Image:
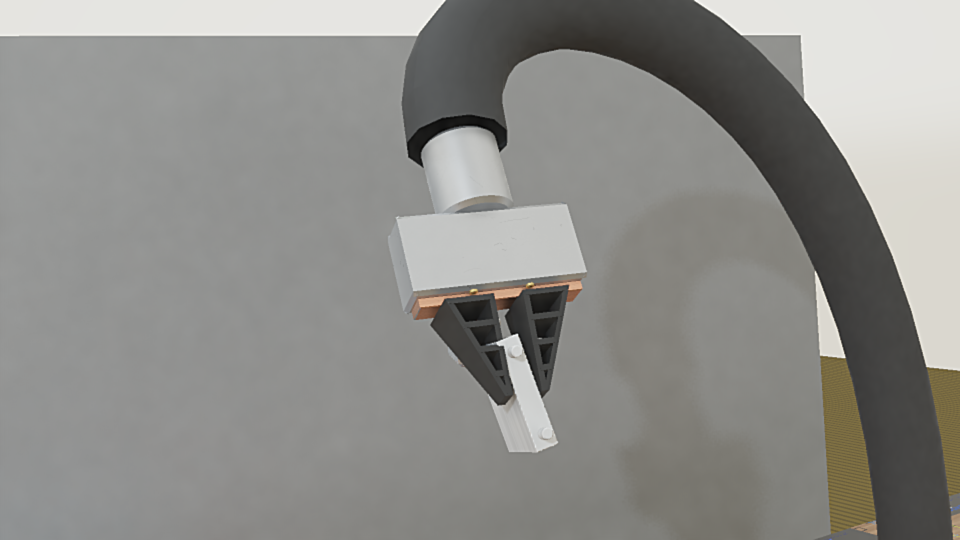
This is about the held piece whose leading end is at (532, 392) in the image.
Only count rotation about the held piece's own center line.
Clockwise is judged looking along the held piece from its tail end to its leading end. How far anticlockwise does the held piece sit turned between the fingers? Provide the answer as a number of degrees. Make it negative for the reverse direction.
-13
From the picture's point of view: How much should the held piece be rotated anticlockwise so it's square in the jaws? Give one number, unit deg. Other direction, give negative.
-13
